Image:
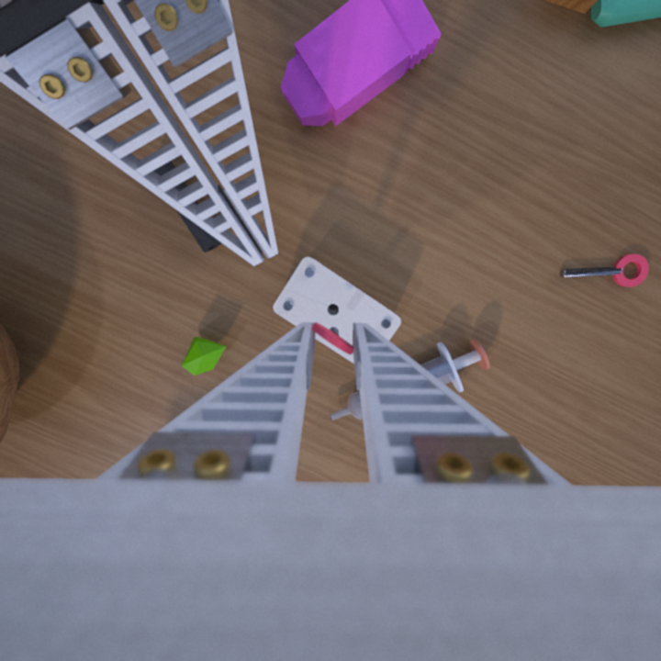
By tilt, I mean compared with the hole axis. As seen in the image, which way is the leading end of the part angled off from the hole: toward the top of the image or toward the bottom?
bottom
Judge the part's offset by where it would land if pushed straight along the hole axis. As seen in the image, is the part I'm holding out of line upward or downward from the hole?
downward
